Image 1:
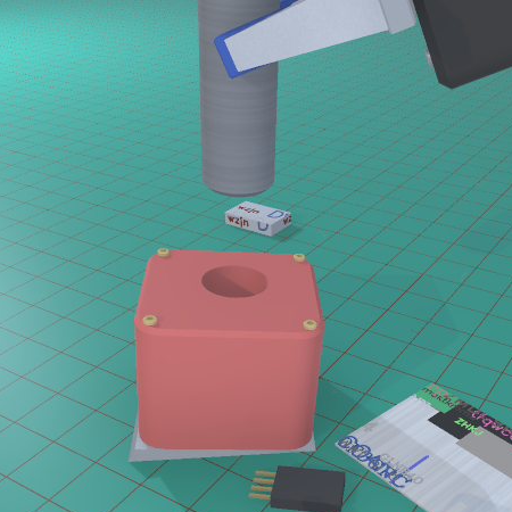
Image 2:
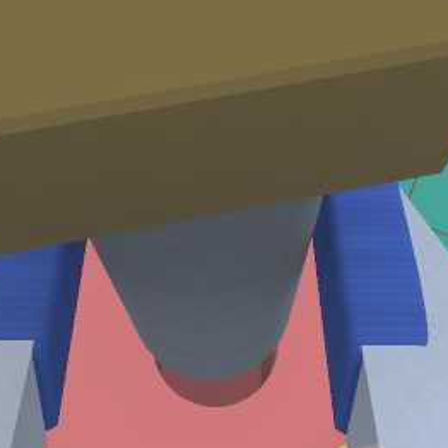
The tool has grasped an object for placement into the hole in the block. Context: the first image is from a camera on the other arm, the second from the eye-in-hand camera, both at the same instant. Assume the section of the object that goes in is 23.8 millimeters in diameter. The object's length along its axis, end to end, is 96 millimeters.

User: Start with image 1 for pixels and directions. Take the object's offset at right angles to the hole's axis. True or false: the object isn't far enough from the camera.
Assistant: True
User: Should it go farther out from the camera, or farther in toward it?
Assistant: Farther out from the camera, 1.4 mm.
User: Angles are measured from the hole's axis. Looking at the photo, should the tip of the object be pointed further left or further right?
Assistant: It should be pointed further left.
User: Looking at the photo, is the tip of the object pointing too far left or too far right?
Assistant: It's pointing too far right.
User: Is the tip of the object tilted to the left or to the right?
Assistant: The tip is tilted to the right.
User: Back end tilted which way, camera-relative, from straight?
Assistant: Toward the camera.
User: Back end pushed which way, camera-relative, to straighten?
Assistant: Away from the camera.
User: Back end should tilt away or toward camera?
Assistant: away
